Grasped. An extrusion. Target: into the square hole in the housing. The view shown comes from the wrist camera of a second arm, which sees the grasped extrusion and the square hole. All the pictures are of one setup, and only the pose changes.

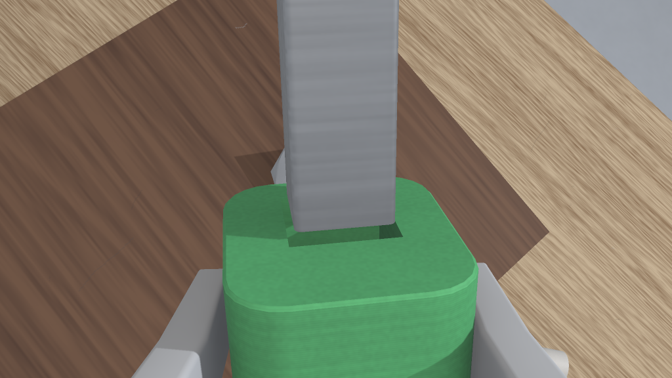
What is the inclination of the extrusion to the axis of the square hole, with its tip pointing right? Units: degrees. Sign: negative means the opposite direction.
-0.1
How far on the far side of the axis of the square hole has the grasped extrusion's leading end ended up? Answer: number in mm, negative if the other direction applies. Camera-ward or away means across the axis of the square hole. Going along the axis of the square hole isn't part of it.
1
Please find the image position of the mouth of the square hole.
[338, 216]
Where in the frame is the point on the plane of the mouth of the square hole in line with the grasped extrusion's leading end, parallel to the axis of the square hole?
[338, 215]
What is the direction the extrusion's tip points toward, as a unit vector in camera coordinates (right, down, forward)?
[0.02, 0.91, 0.41]
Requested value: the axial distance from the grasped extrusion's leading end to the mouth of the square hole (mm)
1 mm

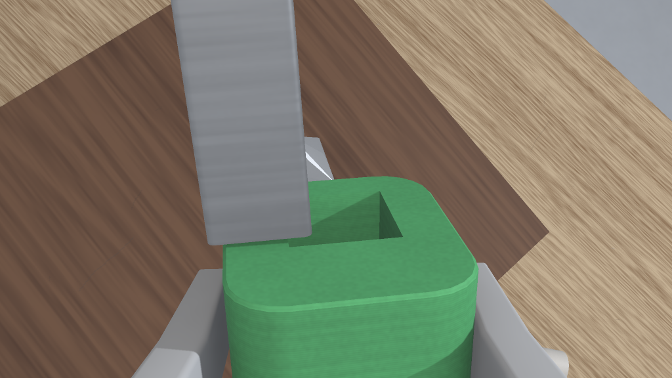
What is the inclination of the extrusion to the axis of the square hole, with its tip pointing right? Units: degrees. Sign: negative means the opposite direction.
2.1
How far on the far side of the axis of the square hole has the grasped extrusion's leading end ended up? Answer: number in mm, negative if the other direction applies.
-1
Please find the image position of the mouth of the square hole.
[338, 216]
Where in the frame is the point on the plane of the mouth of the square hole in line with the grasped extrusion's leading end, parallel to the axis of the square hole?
[261, 223]
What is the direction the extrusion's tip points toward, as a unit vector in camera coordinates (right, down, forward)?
[0.06, 0.91, 0.41]
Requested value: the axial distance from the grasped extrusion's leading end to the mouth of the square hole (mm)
1 mm

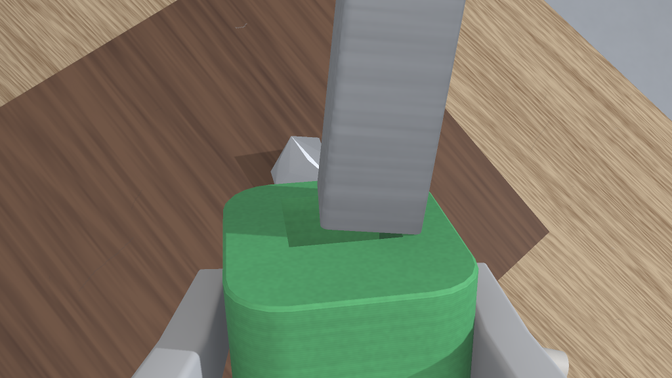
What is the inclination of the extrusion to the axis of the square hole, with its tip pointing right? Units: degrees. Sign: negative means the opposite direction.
-7.1
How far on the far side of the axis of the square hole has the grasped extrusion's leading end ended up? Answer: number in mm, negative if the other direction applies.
0
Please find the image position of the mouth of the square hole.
[338, 216]
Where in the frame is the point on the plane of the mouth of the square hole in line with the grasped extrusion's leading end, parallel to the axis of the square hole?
[366, 215]
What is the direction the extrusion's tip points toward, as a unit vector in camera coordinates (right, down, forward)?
[-0.10, 0.87, 0.47]
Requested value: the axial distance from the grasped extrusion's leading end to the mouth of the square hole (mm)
2 mm
